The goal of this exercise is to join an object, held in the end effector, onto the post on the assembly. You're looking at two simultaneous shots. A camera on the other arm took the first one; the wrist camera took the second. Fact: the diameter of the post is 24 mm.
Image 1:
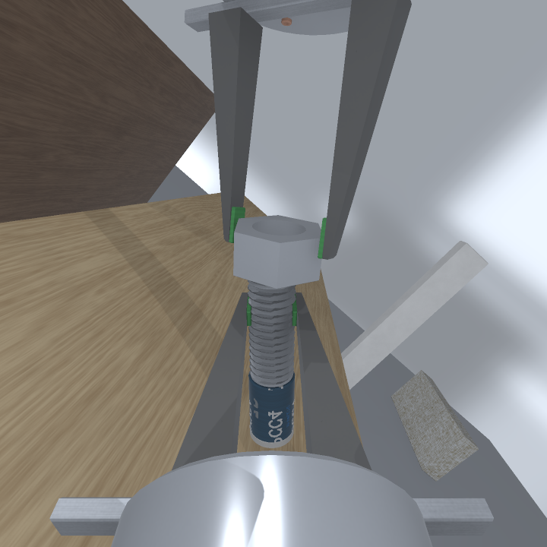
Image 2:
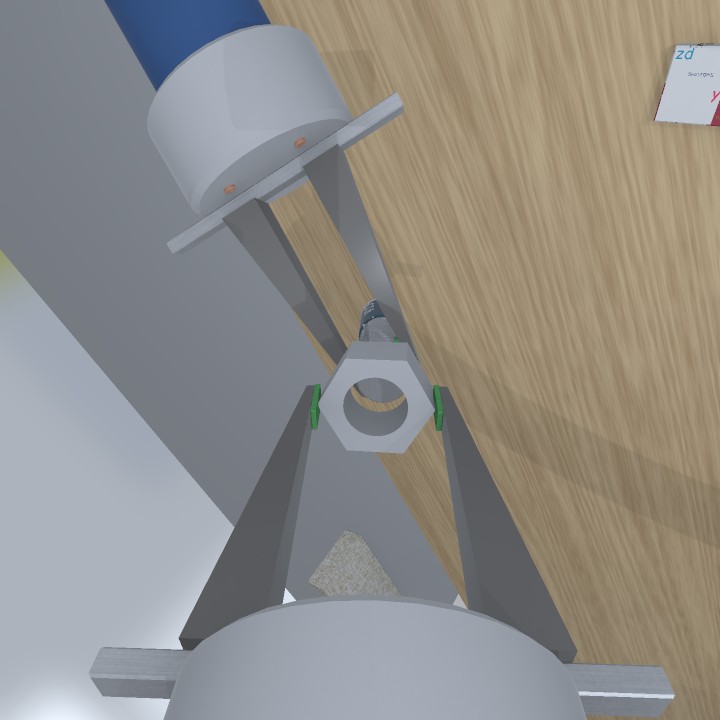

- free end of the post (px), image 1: (271, 277)
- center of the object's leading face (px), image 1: (276, 268)
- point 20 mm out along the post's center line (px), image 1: (271, 236)
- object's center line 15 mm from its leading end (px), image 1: (278, 238)
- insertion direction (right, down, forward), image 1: [0.00, 0.93, 0.37]
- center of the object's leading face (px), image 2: (379, 385)
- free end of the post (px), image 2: (383, 378)
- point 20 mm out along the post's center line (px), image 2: (383, 399)
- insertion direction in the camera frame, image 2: [0.04, -0.35, 0.93]
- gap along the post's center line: 4 mm
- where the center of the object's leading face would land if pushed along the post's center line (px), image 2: (379, 381)
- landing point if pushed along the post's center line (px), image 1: (275, 277)
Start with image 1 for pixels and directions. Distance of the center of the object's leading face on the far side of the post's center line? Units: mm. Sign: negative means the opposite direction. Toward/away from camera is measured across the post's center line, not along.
0
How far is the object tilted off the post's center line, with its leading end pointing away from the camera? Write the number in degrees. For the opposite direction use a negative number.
2
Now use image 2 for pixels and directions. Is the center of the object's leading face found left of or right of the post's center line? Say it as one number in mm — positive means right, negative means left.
-2
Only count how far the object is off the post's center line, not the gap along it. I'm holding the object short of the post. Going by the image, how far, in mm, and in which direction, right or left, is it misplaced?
2 mm, left
